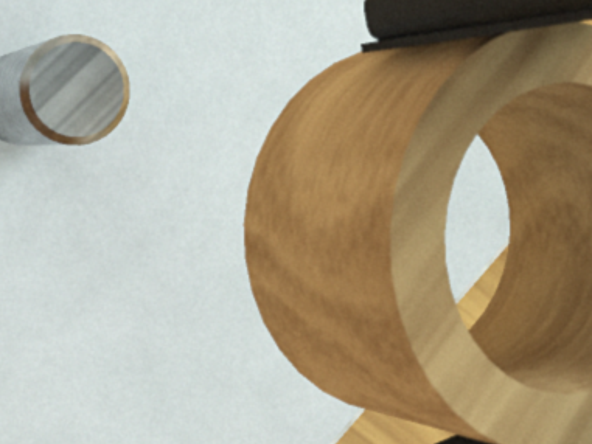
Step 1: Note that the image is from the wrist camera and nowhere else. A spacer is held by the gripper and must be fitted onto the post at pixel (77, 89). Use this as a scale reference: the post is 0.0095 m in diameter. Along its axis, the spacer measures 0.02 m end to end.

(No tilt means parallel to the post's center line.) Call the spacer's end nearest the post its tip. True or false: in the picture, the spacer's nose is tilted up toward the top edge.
False
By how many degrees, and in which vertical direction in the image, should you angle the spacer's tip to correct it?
1.6° up
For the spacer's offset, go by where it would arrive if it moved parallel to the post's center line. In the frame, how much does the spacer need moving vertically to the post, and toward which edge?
10.4 mm, toward the top edge
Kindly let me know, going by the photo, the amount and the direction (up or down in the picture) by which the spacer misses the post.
Down, 10.4 mm
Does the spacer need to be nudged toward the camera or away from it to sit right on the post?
Toward it
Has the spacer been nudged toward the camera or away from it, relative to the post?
Away from it
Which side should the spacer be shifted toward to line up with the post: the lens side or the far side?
the lens side
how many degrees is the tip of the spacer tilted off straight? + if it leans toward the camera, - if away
+7.7°
